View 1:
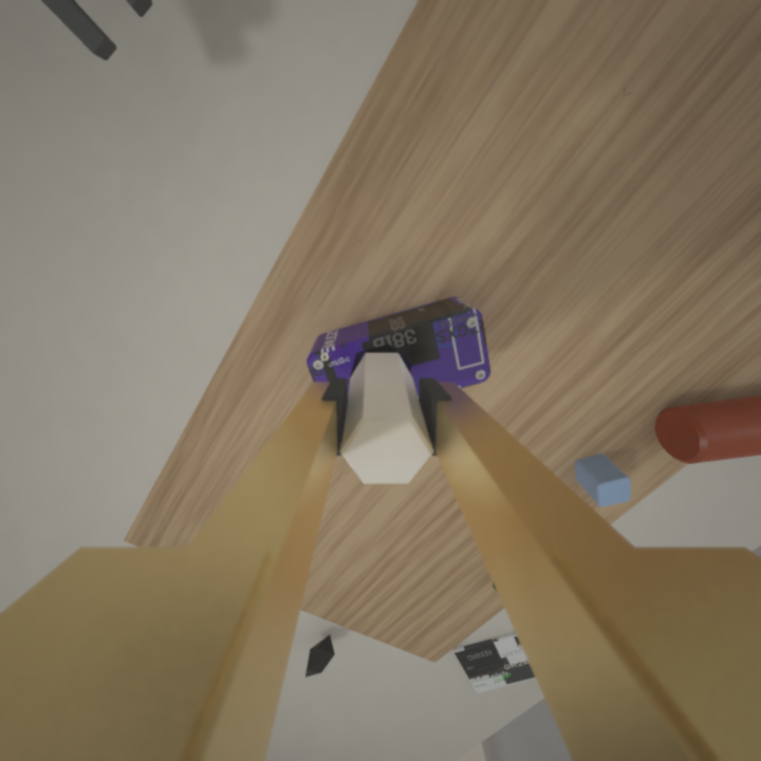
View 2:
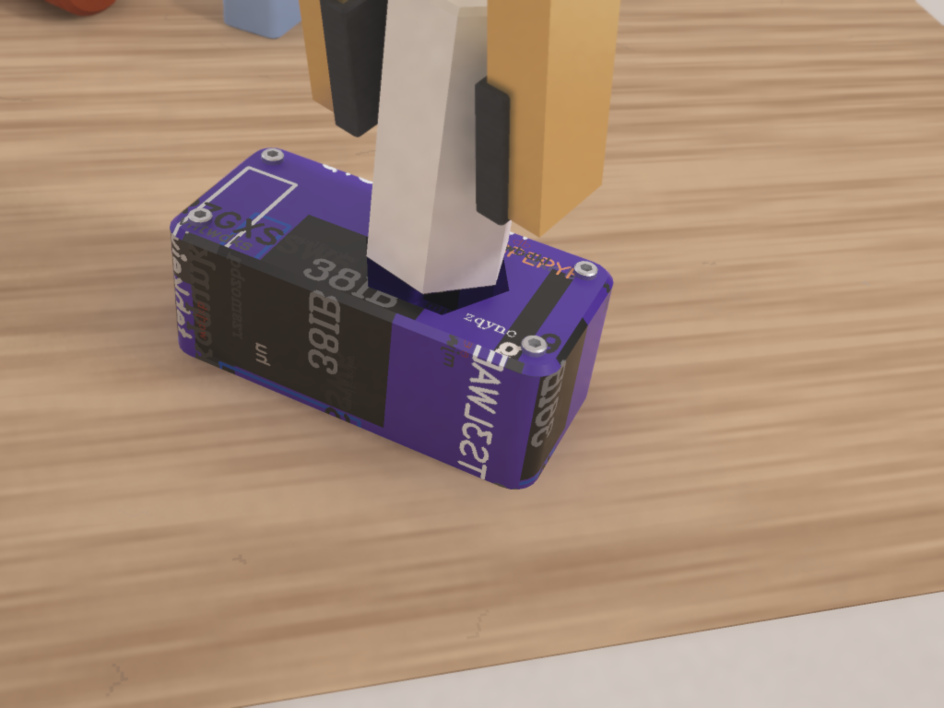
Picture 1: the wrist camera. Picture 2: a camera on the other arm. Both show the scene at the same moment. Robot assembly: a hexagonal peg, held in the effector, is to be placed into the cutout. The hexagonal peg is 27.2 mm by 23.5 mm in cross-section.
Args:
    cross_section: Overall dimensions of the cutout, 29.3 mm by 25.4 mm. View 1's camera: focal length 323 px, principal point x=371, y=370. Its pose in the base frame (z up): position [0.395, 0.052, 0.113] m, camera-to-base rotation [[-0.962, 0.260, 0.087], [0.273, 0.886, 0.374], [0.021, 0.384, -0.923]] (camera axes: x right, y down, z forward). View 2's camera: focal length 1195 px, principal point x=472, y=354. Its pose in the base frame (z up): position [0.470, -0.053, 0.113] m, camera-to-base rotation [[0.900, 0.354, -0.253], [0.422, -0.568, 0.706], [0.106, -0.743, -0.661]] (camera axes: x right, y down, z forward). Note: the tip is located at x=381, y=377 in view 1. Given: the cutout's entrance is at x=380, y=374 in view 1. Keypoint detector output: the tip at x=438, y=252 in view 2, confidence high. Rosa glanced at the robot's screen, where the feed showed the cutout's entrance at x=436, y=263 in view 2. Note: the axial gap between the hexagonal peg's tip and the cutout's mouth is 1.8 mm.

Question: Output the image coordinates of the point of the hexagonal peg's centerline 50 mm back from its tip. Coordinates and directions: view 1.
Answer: x=386, y=445
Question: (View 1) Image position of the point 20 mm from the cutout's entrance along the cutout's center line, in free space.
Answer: x=382, y=394
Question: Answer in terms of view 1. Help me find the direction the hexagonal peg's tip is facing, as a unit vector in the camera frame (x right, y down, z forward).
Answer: [0.00, -0.39, 0.92]
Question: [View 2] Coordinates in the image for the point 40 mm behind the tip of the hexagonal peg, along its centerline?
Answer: x=464, y=54
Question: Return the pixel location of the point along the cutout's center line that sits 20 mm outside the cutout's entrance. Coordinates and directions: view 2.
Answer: x=446, y=171
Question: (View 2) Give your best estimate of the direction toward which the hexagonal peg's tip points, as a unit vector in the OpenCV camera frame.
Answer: [-0.13, 0.73, 0.67]
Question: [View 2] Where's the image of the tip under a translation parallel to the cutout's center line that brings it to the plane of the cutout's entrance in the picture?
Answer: x=437, y=260
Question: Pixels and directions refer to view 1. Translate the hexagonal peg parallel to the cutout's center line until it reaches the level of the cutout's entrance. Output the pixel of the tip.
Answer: x=381, y=375
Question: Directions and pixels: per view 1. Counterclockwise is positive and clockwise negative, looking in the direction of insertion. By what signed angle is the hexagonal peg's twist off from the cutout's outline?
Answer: -16°
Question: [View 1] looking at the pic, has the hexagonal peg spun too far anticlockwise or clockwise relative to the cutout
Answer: clockwise
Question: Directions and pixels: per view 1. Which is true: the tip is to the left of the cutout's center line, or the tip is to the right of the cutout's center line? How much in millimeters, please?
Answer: Right, 0.4 mm
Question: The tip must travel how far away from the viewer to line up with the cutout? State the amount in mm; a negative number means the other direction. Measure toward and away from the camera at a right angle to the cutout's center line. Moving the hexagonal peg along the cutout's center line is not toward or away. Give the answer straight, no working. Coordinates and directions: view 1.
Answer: -0.8
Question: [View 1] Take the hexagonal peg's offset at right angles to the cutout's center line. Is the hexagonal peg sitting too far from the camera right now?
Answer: Yes
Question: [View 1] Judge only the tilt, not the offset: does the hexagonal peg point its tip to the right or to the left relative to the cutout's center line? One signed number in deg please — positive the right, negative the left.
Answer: +1
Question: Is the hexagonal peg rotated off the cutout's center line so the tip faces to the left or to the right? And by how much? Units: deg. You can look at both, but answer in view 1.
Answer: Right, 1 deg
